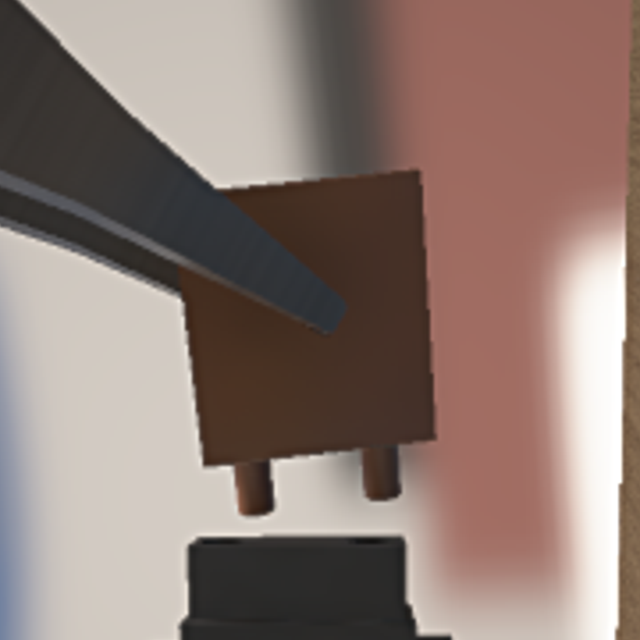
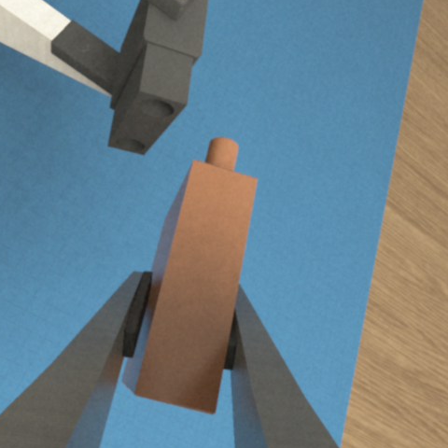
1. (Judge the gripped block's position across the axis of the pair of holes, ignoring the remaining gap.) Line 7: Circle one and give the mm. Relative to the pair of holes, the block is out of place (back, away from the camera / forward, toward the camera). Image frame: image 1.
Back, away from the camera, 22.4 mm
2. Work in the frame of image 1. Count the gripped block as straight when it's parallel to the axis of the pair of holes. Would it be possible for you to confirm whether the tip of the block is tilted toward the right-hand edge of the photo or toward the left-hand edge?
It is tilted toward the right-hand edge.
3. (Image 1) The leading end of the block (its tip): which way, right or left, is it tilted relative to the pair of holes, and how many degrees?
Right, 4°
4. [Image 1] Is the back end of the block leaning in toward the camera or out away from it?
toward
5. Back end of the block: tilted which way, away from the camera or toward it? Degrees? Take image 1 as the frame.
Toward the camera, 8°
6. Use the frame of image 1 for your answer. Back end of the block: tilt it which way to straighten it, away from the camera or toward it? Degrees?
Away from the camera, 8°
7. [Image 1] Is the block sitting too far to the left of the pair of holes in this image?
No
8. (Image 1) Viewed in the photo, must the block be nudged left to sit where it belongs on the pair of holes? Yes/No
Yes
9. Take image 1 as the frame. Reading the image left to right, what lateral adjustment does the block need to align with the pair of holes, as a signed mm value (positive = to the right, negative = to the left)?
-4.5 mm
